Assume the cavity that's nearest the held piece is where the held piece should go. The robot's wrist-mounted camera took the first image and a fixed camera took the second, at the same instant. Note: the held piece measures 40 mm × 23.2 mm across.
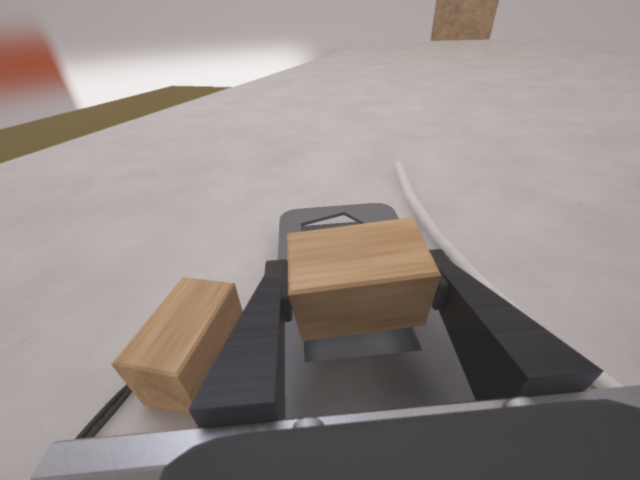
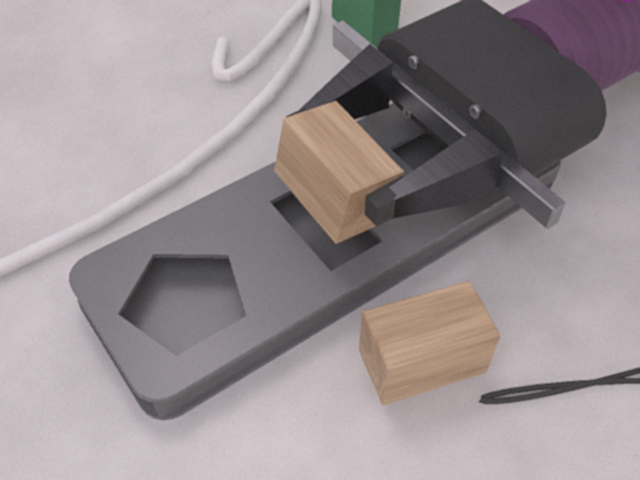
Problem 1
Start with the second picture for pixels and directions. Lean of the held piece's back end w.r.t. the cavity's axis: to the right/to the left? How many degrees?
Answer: right, 9 degrees

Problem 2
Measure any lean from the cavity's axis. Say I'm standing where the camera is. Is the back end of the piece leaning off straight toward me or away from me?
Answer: Away

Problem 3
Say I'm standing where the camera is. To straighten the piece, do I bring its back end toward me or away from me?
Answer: Toward

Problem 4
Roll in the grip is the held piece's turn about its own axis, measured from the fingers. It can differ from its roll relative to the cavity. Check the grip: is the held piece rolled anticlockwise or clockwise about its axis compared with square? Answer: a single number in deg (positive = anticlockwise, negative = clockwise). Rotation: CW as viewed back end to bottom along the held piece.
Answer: 0
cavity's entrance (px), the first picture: (357, 327)
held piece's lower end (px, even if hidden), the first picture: (357, 303)
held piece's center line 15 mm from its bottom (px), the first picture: (356, 277)
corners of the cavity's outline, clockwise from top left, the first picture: (302, 307), (401, 298), (422, 350), (304, 362)
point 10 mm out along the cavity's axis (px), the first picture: (358, 309)
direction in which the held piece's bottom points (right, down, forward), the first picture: [0.09, 0.70, 0.71]
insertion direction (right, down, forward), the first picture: [0.04, 0.81, 0.59]
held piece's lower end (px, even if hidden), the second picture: (328, 197)
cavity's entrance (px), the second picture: (325, 220)
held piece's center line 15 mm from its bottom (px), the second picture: (336, 168)
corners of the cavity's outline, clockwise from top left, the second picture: (269, 201), (320, 175), (383, 240), (330, 271)
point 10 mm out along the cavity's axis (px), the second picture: (325, 203)
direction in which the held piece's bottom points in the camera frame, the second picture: [-0.17, 0.64, 0.75]
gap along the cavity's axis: 14 mm
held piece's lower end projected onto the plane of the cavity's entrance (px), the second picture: (328, 221)
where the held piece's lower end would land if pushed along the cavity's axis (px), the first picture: (355, 329)
